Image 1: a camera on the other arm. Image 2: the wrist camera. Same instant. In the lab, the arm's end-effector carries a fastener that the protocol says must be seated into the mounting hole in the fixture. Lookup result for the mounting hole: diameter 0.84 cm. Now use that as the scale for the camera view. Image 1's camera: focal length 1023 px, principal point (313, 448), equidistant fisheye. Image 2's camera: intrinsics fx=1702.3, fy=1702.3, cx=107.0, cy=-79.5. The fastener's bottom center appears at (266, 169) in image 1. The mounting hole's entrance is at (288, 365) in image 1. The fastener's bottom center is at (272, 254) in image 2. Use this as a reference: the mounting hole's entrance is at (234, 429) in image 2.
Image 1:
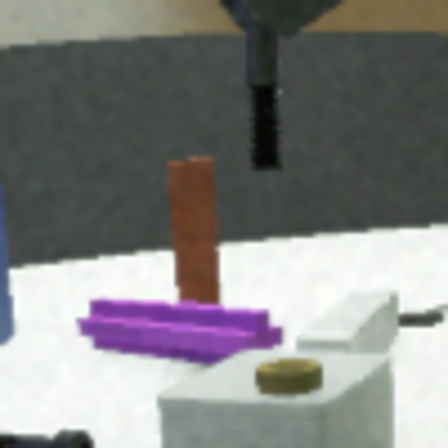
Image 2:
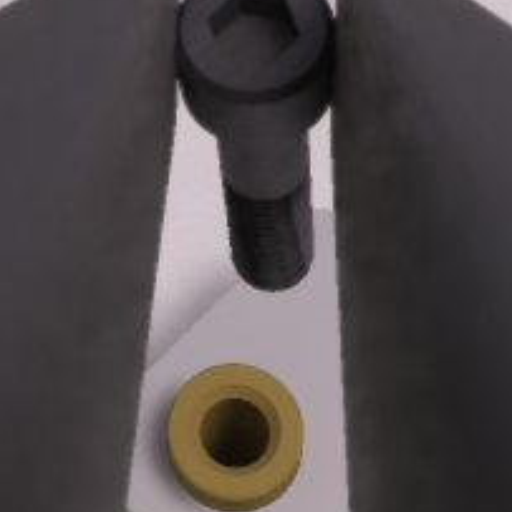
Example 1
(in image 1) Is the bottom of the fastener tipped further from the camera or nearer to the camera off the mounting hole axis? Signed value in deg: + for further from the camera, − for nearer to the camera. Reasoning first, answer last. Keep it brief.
If it were straight, the fastener would be seen about 88° from end-on
It's seen about 85° from end-on
Its upper end leans 88 - 85 = 3° nearer to the camera, so its bottom points further from the camera
=> 3
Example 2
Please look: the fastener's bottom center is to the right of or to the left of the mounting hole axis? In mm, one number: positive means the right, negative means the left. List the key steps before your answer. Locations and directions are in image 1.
Bottom at (266, 169), mounting hole at (288, 365)
Gap along the axis ≈ 48.3 mm
Pushed straight in, it lands at (277, 363)
Its miss has a component of 10.4 px to the left
Scale that way ≈ 4.03 px/mm
Offset = 10.4 / 4.03 = 2.6 mm
=> -2.6
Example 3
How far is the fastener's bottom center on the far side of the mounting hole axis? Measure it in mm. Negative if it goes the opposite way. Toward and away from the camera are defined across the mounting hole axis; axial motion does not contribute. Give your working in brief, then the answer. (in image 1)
Image 1: bottom at (266, 169), mounting hole at (288, 365)
Image 2: bottom at (272, 254), mounting hole at (234, 429)
Let g be the gap along the axis, d the offset away from image 1's camera, and s the offset to the right in image 1
s ≈ -2.6 mm
In image 1 it looks 47.7 mm out along the axis: 0.98 g + 0.22 d = 47.7
In image 2 it looks 3.1 mm across the axis (right is positive): 0.96 d - 0.28 s = 3.1
Solving: g = 48.1 mm, d = 2.5 mm
=> 2.5
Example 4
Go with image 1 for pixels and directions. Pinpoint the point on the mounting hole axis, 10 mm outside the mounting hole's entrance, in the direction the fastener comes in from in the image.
(286, 325)
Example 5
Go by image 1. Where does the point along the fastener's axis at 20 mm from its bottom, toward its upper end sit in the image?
(263, 87)
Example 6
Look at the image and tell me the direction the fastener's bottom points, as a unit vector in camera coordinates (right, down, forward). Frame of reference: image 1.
[0.03, 0.94, 0.35]
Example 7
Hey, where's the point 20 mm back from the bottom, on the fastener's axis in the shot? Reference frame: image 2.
(264, 162)
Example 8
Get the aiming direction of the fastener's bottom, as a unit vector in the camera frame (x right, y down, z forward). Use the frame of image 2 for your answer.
[0.11, 0.56, 0.82]
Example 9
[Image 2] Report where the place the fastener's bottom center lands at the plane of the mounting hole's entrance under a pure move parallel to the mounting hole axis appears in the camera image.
(261, 415)
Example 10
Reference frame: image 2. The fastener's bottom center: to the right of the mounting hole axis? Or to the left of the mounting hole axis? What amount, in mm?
3.0 mm right
